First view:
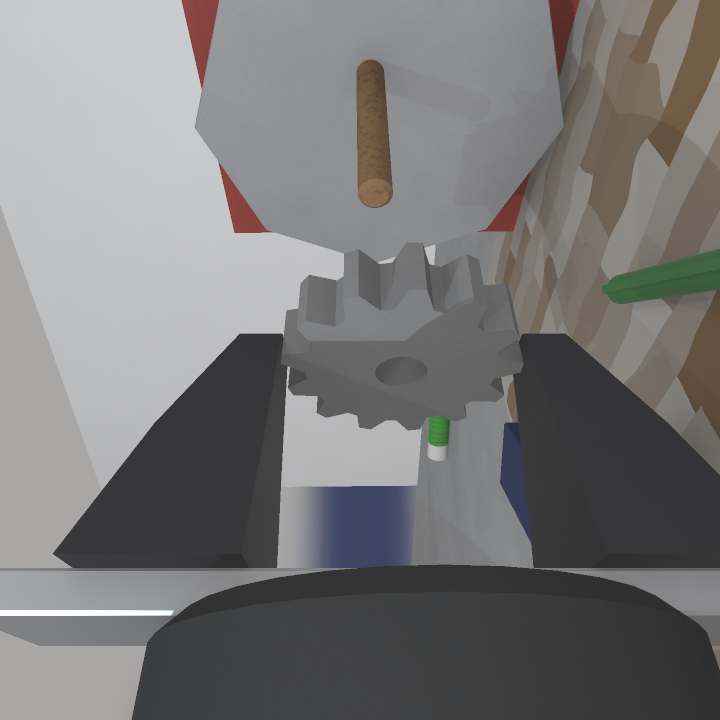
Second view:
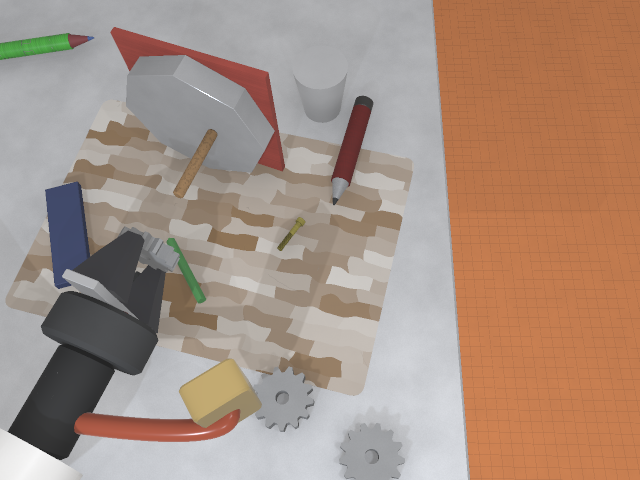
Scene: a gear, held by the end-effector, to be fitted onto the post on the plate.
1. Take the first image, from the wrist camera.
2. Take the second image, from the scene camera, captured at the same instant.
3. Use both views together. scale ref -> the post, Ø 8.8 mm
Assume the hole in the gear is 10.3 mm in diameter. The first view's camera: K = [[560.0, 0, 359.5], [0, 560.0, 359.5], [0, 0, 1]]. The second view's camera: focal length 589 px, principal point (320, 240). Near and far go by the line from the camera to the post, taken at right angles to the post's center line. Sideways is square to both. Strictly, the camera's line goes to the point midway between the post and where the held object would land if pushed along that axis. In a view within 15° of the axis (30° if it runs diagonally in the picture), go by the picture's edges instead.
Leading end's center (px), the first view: (398, 328)
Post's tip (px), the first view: (375, 196)
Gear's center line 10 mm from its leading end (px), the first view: (401, 367)
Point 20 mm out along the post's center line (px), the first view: (377, 251)
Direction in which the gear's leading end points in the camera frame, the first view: [0.00, -0.81, 0.59]
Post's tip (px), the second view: (177, 195)
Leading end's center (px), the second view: (151, 243)
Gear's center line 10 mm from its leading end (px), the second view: (144, 255)
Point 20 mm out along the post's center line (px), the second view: (165, 217)
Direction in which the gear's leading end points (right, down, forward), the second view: [0.37, -0.85, 0.38]
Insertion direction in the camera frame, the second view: [0.37, -0.85, 0.37]
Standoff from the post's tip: 41 mm
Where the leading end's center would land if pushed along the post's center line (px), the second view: (177, 197)
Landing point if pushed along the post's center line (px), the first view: (390, 201)

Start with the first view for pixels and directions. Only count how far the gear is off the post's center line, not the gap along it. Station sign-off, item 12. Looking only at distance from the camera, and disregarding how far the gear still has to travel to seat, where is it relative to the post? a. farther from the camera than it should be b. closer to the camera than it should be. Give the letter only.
a

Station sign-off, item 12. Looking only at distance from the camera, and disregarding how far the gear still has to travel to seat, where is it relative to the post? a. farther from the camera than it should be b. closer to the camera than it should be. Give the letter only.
a

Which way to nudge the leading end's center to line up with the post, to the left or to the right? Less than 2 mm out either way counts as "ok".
Left

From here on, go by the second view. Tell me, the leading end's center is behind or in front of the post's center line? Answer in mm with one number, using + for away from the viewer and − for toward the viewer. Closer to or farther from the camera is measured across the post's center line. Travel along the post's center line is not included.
4

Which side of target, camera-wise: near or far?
Far.
